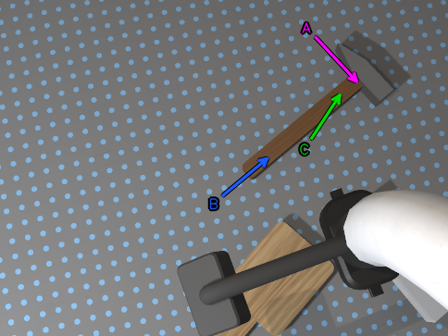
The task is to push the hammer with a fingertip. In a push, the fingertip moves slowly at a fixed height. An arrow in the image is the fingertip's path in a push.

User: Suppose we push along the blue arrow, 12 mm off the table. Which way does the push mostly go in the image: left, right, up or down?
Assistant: right

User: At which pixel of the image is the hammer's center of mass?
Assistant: [357, 83]

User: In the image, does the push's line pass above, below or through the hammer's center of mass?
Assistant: Through it

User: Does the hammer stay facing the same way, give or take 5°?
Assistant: Yes.
